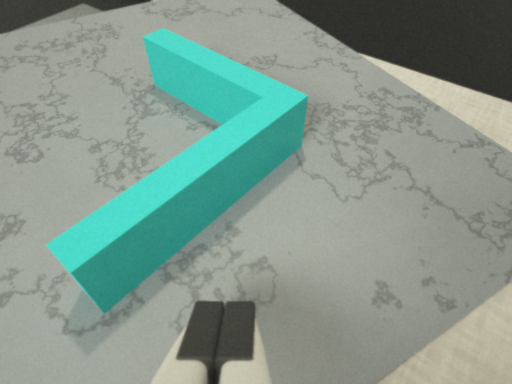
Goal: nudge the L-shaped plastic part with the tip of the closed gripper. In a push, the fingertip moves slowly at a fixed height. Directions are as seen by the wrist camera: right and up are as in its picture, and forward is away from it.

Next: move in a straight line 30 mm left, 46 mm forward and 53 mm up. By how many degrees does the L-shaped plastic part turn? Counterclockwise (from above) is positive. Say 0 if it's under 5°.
-24

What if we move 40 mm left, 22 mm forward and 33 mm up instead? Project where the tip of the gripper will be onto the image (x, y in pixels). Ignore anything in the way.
(122, 212)

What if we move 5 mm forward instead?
(226, 317)
